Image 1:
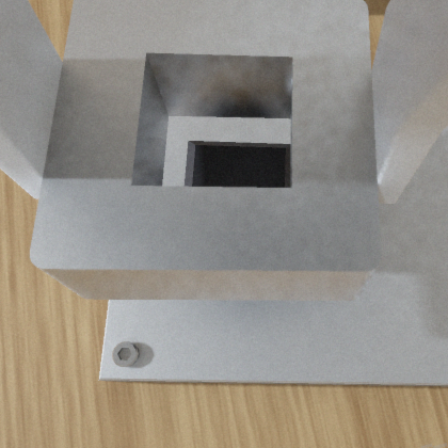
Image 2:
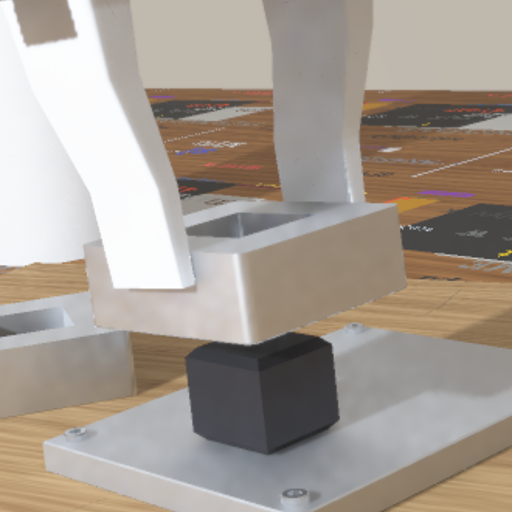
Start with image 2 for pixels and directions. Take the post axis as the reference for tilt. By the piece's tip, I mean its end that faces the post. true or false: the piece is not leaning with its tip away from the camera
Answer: true
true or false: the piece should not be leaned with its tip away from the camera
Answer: false
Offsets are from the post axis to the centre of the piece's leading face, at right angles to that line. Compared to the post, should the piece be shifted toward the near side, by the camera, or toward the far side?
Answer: Toward the far side, 1 mm.
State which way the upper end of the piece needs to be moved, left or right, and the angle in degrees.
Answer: Right, 2 degrees
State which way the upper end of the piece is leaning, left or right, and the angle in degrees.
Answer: Left, 2 degrees
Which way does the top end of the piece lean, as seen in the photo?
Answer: Left
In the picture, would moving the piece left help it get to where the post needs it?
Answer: No
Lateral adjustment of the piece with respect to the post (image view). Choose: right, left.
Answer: Right
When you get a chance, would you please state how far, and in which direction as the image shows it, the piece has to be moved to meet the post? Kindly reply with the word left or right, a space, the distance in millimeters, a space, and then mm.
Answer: right 1 mm
